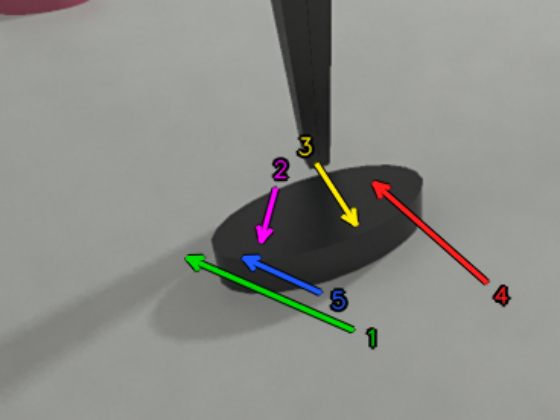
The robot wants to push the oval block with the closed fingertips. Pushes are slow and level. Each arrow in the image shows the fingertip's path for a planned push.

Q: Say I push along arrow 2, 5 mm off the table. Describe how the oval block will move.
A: It slides, and turns counterclockwise by about 25° (seen from above).

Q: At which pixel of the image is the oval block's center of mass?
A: (324, 223)

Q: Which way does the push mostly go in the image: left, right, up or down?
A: down

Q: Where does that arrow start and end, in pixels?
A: From (275, 189) to (261, 240)
